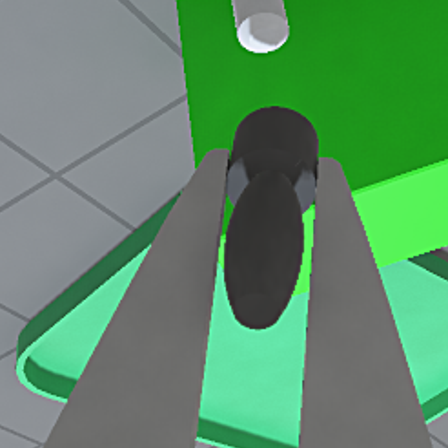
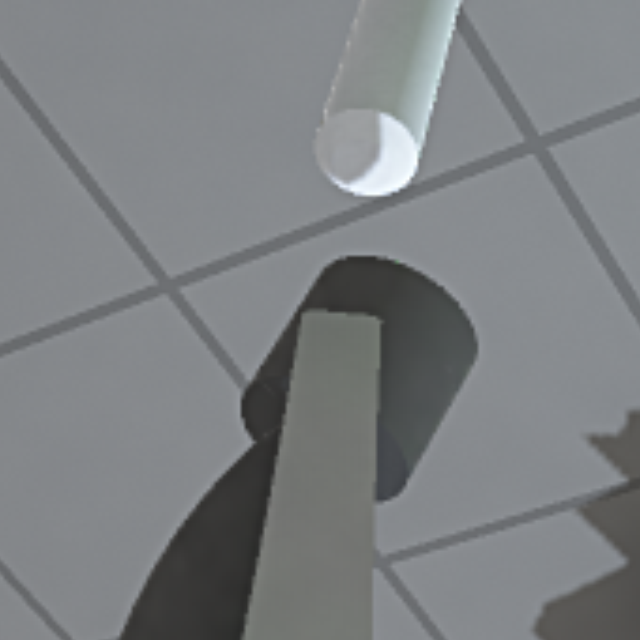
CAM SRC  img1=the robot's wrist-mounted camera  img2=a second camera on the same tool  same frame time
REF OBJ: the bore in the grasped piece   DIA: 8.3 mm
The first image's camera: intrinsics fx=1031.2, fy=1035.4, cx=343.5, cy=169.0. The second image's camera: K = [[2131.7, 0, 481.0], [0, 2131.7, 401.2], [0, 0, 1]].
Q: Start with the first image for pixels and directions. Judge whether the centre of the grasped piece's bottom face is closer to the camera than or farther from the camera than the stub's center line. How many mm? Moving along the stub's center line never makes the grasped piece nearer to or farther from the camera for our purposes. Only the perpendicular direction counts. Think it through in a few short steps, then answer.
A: The first image: leading end at x=276, y=142, stub at x=264, y=39
The second image: leading end at x=398, y=317, stub at x=362, y=165
Let g be the gap along the axis, d the offset away from the first image's camera, and s the offset to the right in the first image
s ≈ -1.1 mm
In the first image it looks 14.3 mm out along the axis: 0.66 g + 0.75 d = 14.3
In the second image it looks 5.2 mm across the axis (right is positive): 0.95 d - 0.31 s = 5.2
Solving: g = 15.9 mm, d = 5.1 mm
=> 5.1 mm farther

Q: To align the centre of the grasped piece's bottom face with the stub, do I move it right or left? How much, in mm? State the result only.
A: 1.1 mm right

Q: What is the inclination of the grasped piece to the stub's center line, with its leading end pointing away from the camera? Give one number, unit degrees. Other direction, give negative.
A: 17

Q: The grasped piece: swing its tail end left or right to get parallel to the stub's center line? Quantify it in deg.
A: 9 deg right

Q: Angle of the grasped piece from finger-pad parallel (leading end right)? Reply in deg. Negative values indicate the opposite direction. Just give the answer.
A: 0
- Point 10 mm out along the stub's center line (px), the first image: x=273, y=86
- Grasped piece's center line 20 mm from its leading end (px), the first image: x=266, y=225
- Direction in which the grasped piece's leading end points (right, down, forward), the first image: [0.01, -0.54, 0.84]
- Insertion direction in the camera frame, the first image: [-0.18, -0.74, 0.65]
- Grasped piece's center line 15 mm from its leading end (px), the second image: x=297, y=484
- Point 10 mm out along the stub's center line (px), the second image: x=337, y=248
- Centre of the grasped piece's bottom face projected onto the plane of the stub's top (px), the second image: x=432, y=180
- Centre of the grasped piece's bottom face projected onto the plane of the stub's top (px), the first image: x=262, y=66
